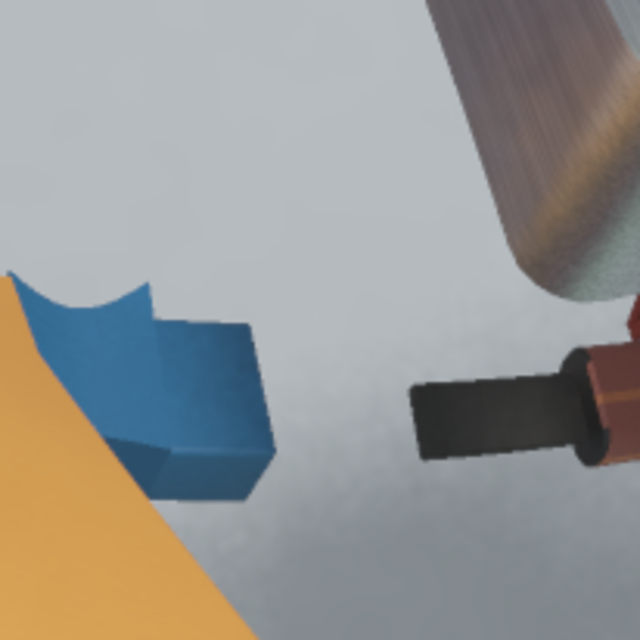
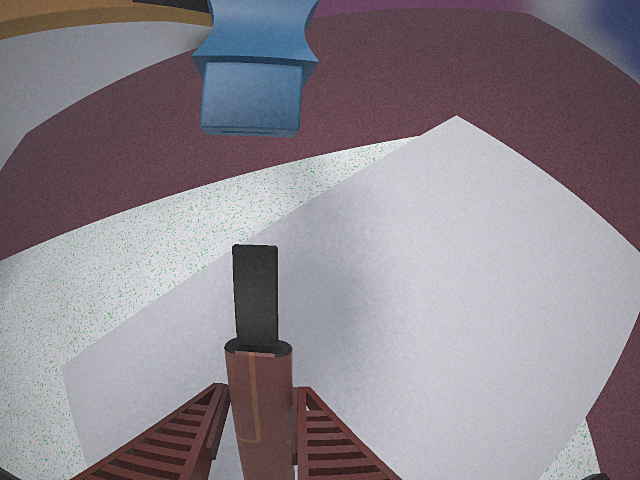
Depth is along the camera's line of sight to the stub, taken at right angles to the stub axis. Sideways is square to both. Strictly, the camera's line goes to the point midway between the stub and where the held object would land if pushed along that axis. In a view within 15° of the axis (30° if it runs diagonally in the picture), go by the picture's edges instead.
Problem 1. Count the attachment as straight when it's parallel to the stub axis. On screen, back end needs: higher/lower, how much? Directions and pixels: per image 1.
Lower, 2°
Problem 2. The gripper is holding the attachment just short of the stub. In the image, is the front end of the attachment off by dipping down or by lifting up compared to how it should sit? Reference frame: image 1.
down
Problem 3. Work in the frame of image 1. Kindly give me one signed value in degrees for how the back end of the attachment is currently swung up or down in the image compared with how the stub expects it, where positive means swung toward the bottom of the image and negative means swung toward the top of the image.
-2°
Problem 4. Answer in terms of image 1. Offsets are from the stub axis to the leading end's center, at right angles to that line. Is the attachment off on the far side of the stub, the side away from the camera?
No
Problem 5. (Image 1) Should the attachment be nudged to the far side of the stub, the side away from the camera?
Yes
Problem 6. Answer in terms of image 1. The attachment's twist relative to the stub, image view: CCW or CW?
CCW
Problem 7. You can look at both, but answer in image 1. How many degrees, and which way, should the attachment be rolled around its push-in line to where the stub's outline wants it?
14° clockwise.
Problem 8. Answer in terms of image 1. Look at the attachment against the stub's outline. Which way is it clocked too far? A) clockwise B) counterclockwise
B
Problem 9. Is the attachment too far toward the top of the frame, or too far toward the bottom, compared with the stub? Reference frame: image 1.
Too far toward the top
